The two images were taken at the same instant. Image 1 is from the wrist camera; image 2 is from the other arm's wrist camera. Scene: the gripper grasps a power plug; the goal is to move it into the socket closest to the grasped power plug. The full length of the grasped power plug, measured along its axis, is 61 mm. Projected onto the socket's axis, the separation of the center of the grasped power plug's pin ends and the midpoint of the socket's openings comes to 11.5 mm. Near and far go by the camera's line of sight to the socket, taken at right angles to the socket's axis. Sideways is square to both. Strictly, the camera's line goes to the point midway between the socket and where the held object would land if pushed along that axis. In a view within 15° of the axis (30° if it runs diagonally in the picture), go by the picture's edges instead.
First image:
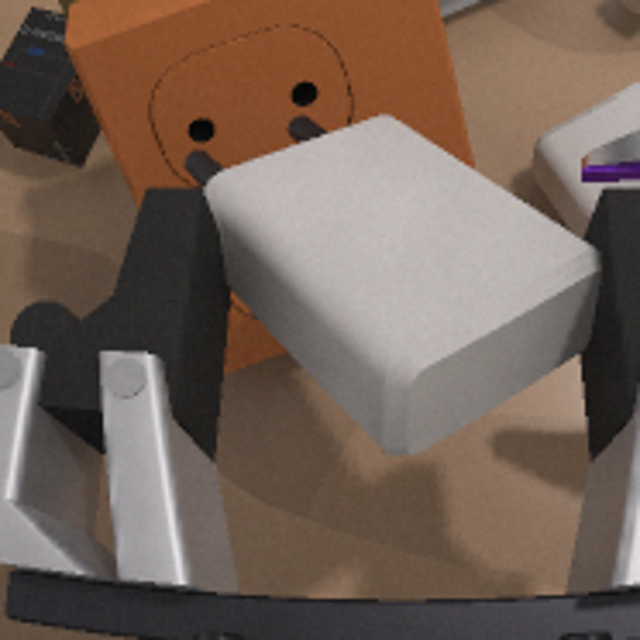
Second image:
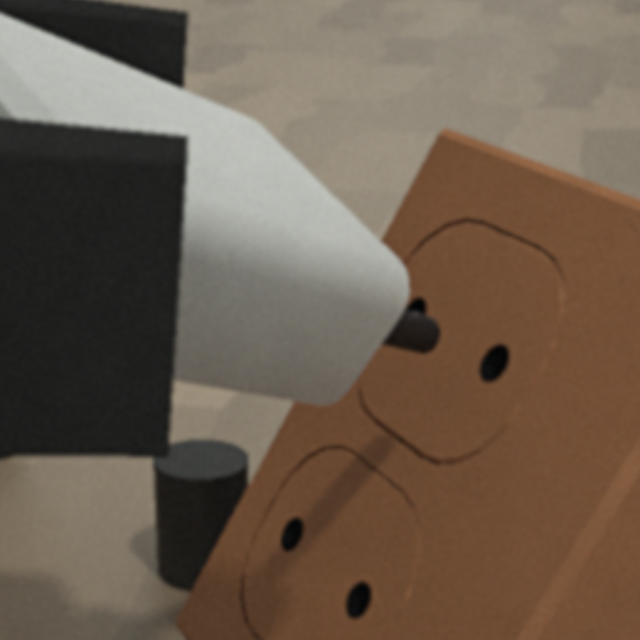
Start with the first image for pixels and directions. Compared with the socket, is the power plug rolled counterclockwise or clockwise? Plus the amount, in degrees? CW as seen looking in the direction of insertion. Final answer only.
Clockwise, 14 deg

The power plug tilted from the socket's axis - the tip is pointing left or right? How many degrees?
Left, 20 deg

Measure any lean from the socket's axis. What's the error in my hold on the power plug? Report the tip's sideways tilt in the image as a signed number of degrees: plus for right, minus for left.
-20°

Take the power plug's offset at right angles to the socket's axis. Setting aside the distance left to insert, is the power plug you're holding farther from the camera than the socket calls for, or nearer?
Nearer

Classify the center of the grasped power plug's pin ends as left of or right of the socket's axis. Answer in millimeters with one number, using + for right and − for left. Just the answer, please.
-2.4

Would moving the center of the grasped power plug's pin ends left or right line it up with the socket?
Right

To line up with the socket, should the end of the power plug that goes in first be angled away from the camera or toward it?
away

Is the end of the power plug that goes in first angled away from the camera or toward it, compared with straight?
toward
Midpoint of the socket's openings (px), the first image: [253, 112]
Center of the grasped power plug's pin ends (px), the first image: [247, 142]
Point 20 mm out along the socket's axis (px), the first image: [272, 168]
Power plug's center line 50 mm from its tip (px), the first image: [449, 311]
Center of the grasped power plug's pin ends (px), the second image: [378, 287]
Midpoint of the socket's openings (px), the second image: [452, 338]
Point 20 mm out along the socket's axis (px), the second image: [329, 271]
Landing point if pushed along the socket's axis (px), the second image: [446, 324]
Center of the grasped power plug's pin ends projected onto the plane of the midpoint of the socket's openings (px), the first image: [238, 111]

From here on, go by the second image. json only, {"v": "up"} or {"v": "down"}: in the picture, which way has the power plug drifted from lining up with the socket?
{"v": "up"}

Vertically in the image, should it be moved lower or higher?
Lower

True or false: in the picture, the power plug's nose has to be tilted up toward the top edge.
False

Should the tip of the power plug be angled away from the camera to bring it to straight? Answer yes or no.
no

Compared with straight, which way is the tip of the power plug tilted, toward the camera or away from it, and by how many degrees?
Away from the camera, 20°
